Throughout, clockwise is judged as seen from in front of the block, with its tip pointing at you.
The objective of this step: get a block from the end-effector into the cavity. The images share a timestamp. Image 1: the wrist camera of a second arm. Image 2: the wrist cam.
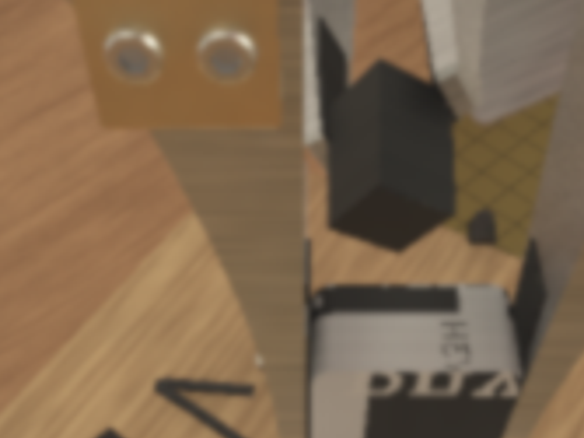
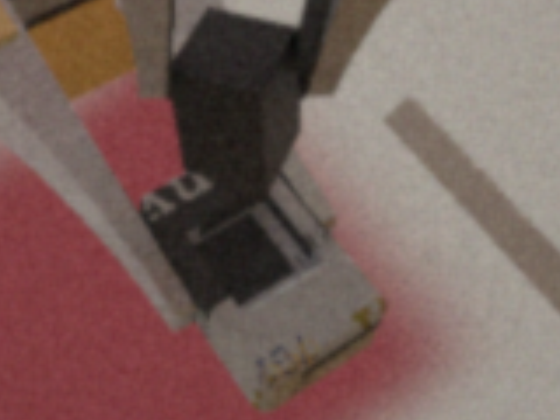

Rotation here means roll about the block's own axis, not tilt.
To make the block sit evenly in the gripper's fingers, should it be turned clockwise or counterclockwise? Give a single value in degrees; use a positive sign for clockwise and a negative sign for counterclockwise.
27.9
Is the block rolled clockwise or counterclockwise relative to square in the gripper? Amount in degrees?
27.9 degrees counterclockwise
